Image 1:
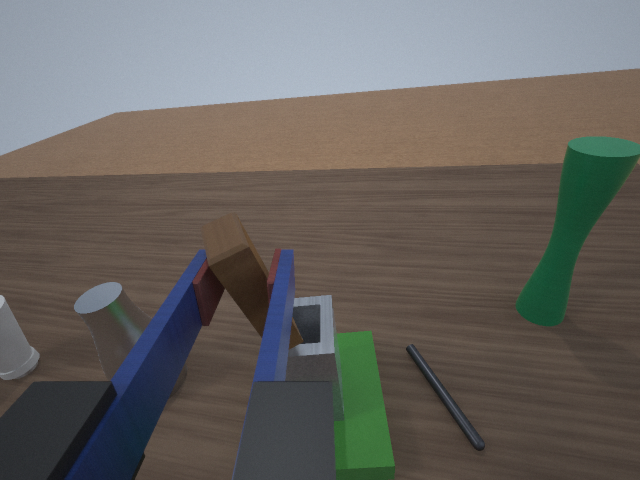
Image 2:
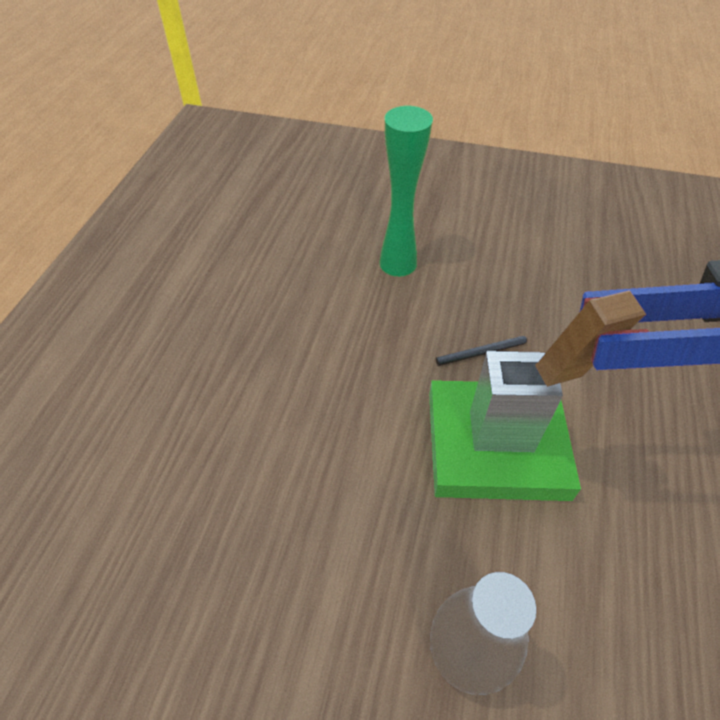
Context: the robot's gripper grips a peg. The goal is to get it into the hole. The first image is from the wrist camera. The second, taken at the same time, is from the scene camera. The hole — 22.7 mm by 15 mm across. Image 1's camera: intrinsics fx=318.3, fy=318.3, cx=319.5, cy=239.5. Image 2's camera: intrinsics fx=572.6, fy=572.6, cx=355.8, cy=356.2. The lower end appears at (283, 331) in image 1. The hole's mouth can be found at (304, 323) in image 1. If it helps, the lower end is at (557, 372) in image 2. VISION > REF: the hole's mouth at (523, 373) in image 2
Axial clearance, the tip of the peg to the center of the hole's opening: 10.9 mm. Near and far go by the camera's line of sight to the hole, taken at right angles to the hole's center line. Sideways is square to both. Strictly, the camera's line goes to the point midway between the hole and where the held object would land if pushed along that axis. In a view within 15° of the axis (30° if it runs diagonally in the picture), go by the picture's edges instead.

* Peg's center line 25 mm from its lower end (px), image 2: (581, 346)
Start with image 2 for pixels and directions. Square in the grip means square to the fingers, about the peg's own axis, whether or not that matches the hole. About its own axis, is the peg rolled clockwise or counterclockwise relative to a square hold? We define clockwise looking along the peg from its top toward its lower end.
Counterclockwise
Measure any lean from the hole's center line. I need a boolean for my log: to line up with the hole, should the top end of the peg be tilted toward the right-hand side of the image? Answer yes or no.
no
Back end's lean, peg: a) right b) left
a
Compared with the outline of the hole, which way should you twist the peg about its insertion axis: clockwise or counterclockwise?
Twist it clockwise.
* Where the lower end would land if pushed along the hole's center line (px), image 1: (287, 347)
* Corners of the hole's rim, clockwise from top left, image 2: (499, 360), (543, 361), (549, 385), (503, 384)
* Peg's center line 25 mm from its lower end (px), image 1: (260, 296)
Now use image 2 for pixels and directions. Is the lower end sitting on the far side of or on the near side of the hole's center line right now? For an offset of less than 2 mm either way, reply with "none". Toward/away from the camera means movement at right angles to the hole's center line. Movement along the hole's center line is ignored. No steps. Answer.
none
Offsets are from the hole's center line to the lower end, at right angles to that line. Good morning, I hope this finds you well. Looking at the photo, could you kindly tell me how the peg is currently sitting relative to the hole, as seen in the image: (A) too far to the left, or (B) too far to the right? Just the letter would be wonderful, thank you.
B
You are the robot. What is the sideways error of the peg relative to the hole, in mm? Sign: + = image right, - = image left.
+14.5 mm
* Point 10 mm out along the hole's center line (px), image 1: (301, 308)
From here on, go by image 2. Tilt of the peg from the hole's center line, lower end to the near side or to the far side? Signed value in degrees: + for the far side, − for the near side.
3
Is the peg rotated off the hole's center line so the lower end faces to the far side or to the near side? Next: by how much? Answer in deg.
3° to the far side
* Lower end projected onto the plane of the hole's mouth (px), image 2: (551, 385)
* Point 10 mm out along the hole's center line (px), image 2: (528, 361)
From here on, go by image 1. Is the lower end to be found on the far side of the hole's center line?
No
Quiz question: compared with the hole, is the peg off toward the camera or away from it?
Toward it
